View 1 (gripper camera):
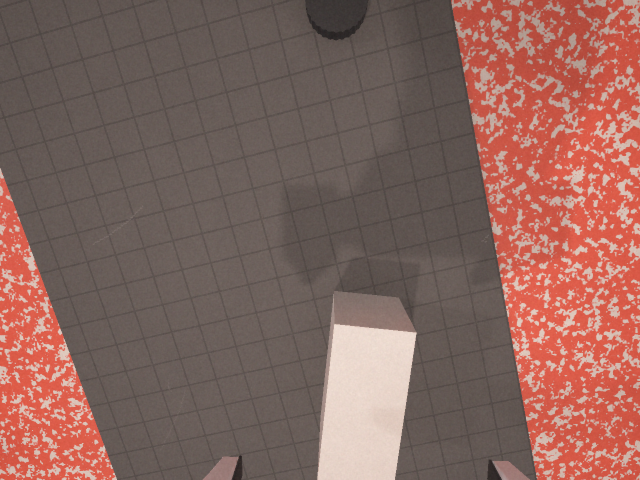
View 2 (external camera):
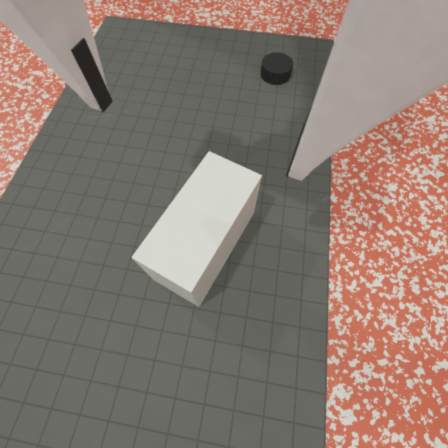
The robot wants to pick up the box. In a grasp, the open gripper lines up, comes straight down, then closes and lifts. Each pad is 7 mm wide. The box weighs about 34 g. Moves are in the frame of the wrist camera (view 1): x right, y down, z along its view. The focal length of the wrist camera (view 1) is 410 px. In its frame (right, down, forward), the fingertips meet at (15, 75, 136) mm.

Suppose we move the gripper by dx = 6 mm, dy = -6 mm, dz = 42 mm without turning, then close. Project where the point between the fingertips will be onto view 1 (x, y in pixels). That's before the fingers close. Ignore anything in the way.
(367, 398)

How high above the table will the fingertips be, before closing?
55 mm

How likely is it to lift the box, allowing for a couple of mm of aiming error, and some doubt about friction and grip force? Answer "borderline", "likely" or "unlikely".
unlikely

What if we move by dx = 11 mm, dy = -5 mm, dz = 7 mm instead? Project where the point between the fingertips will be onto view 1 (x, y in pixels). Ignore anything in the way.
(394, 441)

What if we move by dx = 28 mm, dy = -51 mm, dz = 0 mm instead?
(447, 313)
